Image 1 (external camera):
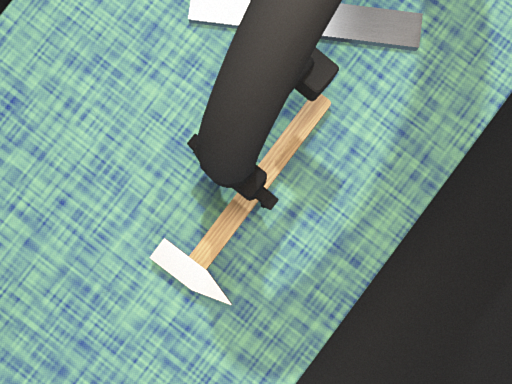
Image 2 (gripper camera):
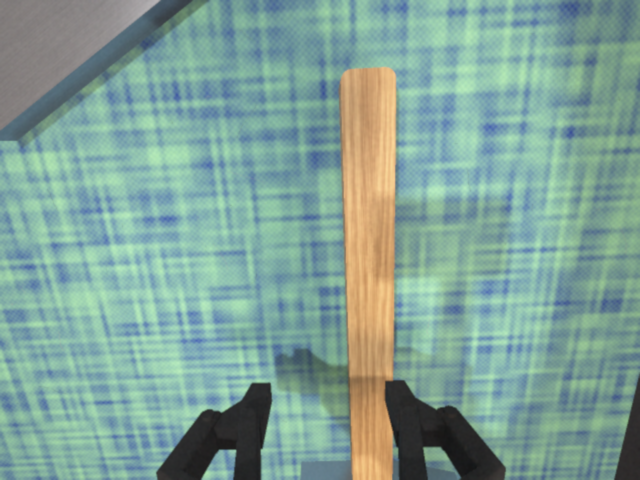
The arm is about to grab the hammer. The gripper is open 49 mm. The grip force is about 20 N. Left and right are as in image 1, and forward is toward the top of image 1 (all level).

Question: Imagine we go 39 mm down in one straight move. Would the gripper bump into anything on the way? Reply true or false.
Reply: true
